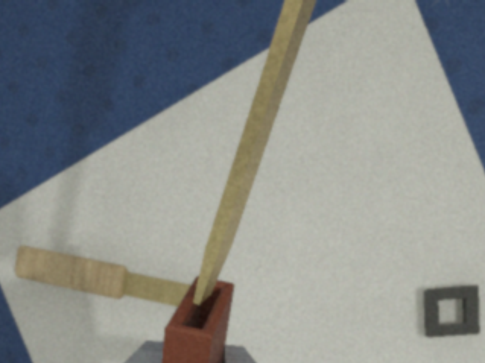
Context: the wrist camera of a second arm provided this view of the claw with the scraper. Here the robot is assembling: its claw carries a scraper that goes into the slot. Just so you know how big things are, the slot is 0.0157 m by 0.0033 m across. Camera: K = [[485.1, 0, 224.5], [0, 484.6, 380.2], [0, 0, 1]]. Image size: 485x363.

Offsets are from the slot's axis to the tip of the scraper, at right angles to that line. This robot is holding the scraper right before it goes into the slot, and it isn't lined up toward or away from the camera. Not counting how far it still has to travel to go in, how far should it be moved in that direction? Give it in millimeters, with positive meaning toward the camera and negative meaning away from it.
-2 mm
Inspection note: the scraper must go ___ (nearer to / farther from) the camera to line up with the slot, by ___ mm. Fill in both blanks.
Farther from, 2 mm
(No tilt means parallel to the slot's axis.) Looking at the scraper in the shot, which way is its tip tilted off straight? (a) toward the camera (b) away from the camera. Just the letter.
a
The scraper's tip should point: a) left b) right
b
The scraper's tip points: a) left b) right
a
